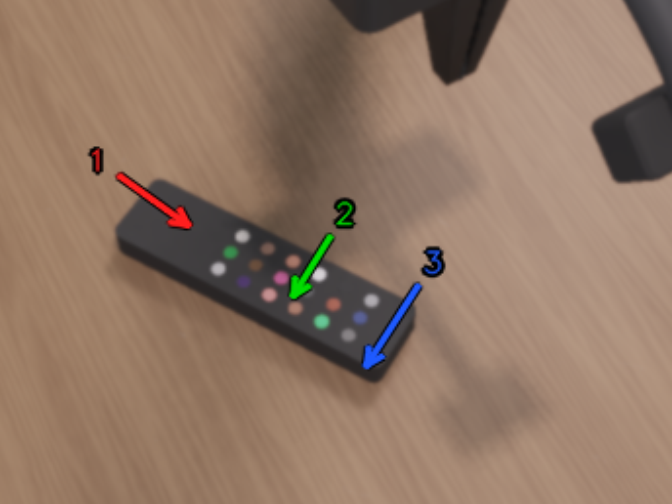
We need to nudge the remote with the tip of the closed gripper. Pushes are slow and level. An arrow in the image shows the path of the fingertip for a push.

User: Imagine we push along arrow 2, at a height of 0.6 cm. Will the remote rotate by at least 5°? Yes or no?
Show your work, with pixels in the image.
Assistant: The push goes from (330, 237) to (293, 295).
In the image, it goes mostly down.
The center of mass is at (263, 277).
The push's line passes right of the center of mass.
Pushing down, right of the center of mass, turns it clockwise.
Answer: Yes
